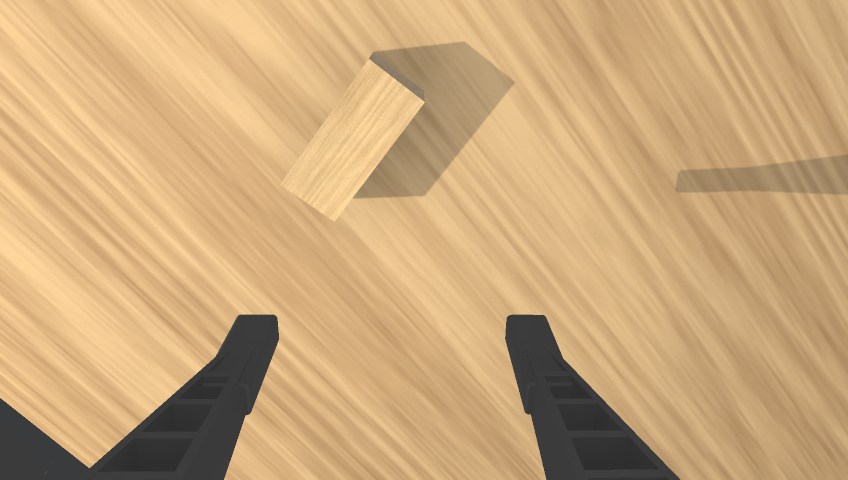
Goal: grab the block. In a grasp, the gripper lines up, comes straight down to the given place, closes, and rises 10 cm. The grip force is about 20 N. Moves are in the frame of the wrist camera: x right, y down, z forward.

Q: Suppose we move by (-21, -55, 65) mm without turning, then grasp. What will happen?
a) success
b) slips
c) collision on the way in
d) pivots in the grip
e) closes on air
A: e
